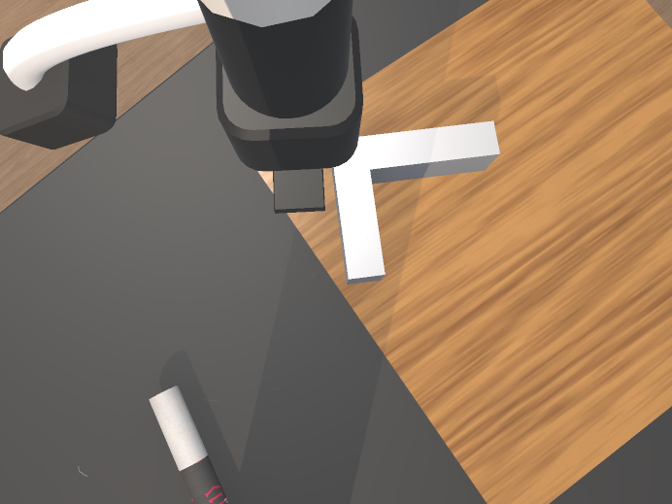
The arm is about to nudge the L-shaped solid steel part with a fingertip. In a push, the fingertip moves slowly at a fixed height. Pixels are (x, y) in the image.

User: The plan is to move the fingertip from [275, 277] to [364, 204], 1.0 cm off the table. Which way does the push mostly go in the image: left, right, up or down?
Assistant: right

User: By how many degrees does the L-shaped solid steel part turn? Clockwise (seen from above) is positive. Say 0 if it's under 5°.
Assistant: 0
